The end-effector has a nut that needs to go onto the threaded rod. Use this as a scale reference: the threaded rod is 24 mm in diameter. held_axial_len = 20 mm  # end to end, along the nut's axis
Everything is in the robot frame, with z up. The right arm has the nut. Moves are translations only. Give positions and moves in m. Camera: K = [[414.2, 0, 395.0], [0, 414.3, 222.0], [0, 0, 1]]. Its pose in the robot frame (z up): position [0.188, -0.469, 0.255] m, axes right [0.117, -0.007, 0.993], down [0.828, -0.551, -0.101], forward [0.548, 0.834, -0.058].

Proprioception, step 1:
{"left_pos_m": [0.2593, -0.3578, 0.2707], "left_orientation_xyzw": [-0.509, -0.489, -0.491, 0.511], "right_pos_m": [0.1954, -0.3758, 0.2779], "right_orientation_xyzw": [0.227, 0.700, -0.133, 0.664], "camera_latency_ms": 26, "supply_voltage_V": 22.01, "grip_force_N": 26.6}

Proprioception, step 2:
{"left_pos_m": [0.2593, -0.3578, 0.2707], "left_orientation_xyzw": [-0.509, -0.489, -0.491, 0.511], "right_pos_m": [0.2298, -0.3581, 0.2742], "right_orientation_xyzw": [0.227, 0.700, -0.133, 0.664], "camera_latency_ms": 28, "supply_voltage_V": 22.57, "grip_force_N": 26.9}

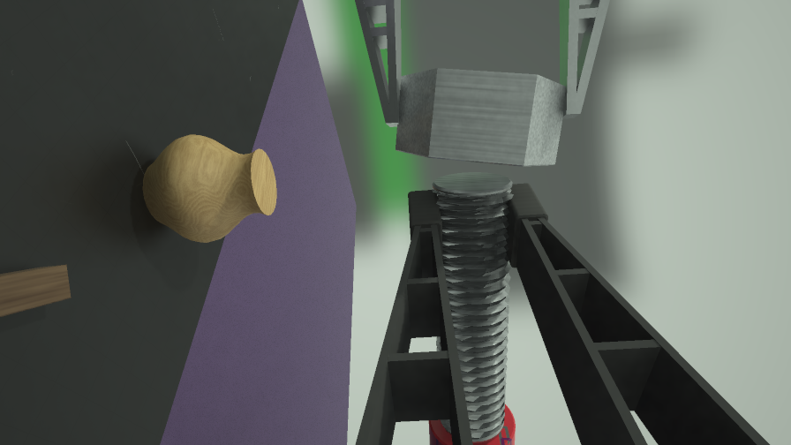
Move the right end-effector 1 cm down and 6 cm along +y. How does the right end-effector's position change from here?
[0.0000, 0.0600, -0.0100]
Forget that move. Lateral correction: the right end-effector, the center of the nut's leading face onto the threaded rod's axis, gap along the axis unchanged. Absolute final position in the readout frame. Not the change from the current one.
[0.2304, -0.3558, 0.2742]
